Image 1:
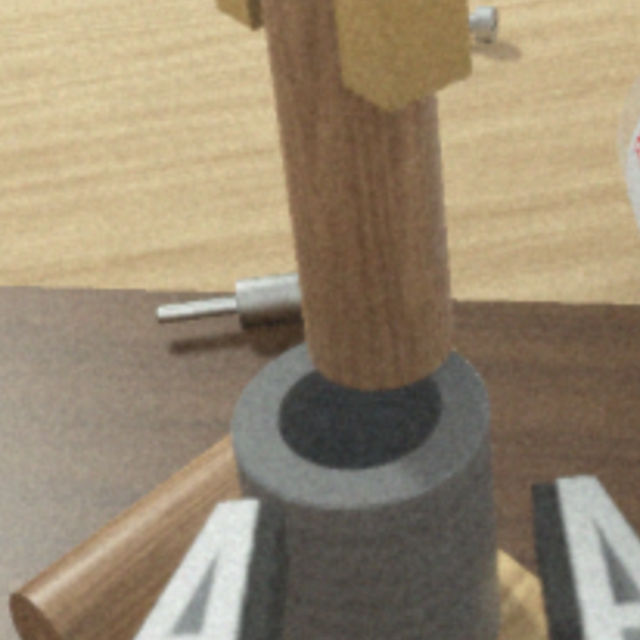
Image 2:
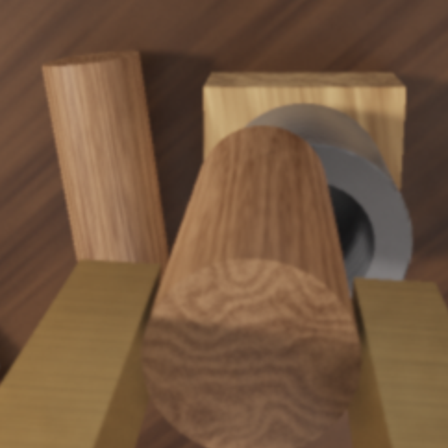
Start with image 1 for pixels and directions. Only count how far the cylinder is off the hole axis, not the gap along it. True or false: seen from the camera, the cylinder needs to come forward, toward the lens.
True
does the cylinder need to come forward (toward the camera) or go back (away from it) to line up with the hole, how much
forward, 12.5 mm
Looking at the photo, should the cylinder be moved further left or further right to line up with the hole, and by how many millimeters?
Further left, 4.0 mm
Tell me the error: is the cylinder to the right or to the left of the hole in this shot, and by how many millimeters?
To the right, 4.0 millimeters
